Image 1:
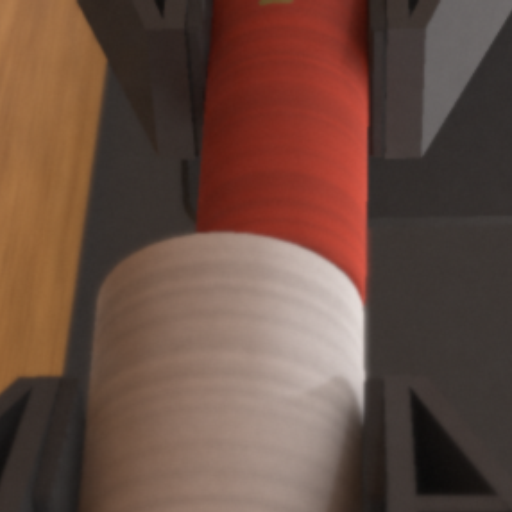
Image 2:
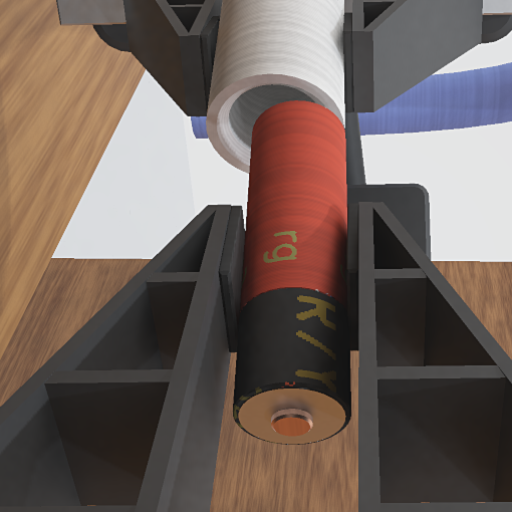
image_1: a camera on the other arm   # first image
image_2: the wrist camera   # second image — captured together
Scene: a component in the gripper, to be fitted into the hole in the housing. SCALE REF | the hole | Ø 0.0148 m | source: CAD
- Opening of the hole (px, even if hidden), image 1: (230, 316)
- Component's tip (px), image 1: (278, 298)
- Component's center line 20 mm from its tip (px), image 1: (286, 114)
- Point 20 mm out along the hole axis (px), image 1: (238, 128)
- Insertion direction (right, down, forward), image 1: [0.00, 0.87, -0.49]
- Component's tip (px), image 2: (298, 135)
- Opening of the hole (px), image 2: (275, 129)
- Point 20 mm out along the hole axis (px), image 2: (269, 224)
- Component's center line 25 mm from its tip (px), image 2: (295, 259)
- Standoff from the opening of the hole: 2.4 mm
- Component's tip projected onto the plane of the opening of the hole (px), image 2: (299, 124)
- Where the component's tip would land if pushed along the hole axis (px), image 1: (277, 322)
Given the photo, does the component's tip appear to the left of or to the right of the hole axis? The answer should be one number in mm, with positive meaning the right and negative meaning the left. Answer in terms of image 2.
3.7
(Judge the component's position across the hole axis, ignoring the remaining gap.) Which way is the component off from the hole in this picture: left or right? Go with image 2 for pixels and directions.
right
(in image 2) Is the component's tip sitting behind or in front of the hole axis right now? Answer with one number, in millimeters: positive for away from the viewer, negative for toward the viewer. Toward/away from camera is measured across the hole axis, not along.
-1.3
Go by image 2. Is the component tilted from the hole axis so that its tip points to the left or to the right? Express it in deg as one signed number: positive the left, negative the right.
1
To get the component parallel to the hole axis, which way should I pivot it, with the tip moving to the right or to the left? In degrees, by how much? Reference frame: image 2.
1° right
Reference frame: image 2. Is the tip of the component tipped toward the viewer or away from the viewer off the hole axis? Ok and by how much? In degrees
0°
